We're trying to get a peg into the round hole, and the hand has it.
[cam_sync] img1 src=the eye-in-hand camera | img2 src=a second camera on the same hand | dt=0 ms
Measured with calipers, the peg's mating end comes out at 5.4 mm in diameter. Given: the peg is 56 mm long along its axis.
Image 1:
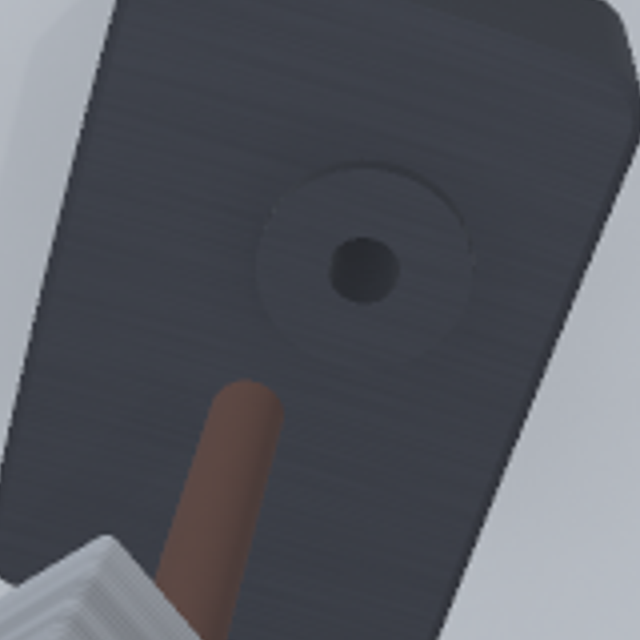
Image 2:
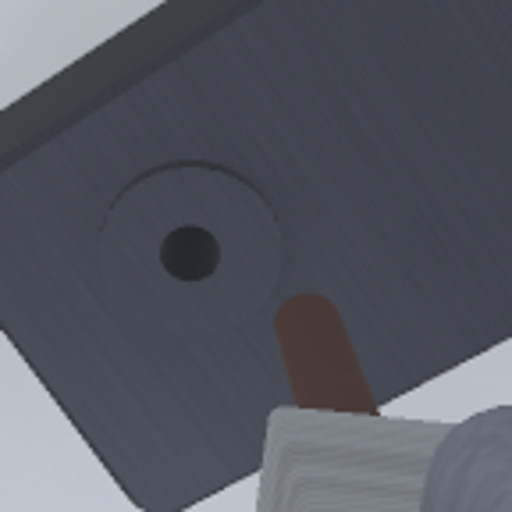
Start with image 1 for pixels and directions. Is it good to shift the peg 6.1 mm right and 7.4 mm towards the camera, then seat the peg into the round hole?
Not yet. Tilt the peg's tail end 3° towards the camera, pivoting on its tip. Then make that move, and push it straight in.
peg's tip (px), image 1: (247, 413)
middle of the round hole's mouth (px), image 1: (363, 271)
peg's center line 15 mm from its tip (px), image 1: (216, 519)
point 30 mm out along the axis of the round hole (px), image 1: (332, 436)
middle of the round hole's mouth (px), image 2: (190, 254)
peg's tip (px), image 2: (307, 323)
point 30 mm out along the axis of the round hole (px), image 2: (189, 409)
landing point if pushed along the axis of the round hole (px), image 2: (293, 258)
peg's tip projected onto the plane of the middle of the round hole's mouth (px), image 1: (268, 337)
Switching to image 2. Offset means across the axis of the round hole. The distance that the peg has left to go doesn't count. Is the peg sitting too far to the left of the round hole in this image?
No
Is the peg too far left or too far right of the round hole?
right
